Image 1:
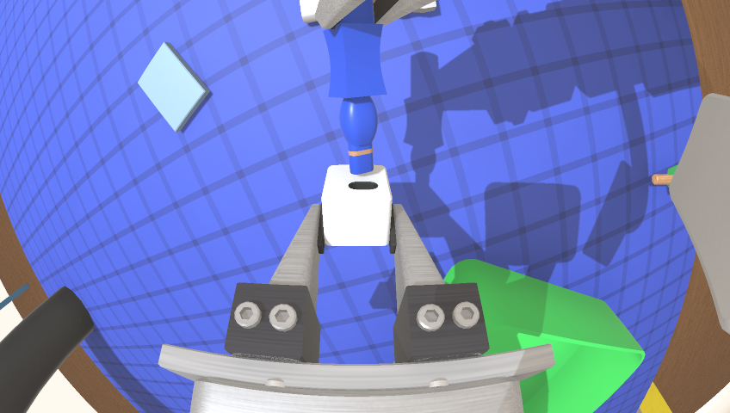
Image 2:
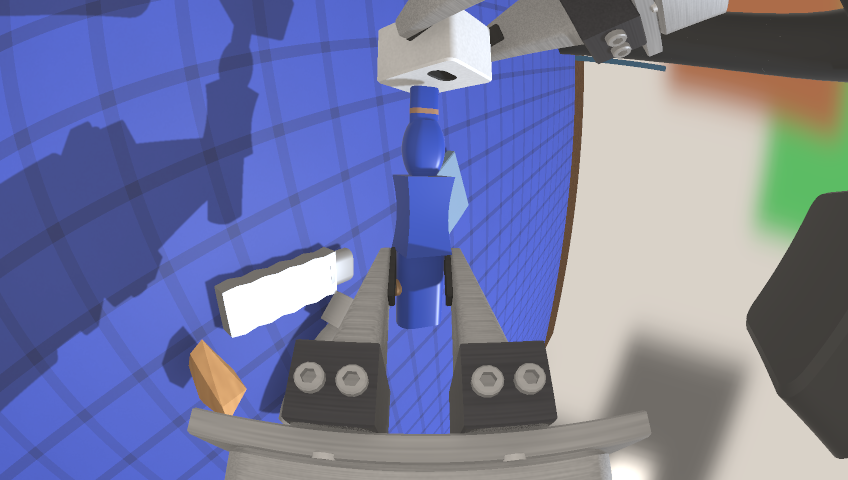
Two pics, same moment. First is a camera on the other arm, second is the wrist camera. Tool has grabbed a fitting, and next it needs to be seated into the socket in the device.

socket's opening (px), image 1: (363, 185)
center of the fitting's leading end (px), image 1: (361, 171)
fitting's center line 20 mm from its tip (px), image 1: (357, 108)
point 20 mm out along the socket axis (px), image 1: (363, 120)
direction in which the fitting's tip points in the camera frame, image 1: [0.07, 0.90, 0.43]
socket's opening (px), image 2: (442, 75)
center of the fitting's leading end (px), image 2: (424, 87)
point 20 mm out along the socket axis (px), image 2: (442, 151)
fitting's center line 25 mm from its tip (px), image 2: (422, 179)
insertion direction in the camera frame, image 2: [0.00, -0.99, -0.12]
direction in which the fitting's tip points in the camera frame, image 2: [0.02, -0.97, -0.22]
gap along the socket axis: 2.0 mm
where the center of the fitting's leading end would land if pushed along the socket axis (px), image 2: (424, 80)
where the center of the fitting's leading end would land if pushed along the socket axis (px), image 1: (361, 177)

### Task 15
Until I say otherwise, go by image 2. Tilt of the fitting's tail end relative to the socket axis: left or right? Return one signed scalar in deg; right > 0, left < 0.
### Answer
-1

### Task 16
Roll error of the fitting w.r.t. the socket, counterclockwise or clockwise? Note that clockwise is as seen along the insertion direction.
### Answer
counterclockwise

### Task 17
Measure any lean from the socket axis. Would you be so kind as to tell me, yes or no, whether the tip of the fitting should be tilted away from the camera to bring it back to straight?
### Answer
Yes

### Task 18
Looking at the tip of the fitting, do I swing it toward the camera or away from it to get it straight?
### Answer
Away

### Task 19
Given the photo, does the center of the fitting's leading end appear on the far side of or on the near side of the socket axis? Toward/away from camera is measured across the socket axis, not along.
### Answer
far side

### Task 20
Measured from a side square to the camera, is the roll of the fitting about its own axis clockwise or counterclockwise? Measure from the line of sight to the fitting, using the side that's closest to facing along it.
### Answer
clockwise

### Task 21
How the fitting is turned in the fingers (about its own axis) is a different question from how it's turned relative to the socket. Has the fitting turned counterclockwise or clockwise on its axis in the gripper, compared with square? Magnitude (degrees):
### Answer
22 degrees clockwise

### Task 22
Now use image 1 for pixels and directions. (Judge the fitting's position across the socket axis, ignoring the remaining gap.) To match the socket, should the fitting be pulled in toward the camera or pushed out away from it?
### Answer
Pulled in

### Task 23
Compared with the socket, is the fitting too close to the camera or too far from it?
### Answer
Too far
